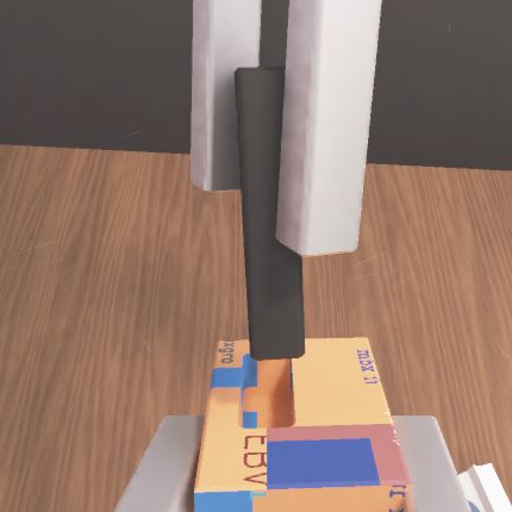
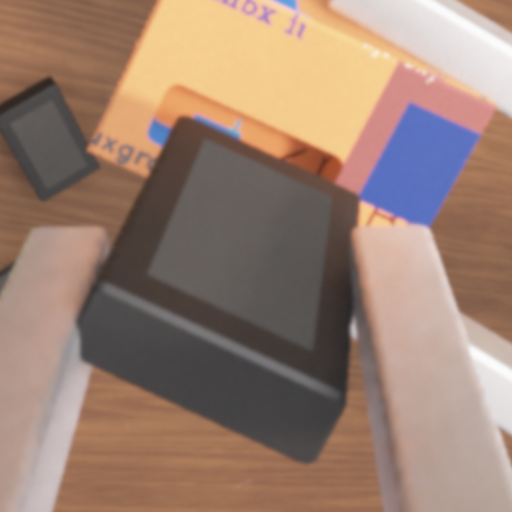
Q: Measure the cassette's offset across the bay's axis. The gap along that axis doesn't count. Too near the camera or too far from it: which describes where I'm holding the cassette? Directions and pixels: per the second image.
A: Too near the camera.

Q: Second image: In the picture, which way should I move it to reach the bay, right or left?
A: left

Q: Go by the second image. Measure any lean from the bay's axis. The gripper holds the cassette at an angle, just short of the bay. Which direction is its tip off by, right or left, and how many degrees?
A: Right, 5 degrees

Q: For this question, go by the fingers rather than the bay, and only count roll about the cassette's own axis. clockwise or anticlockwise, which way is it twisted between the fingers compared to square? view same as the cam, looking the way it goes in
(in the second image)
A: clockwise

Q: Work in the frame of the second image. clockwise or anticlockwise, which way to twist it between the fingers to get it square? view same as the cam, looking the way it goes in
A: anticlockwise
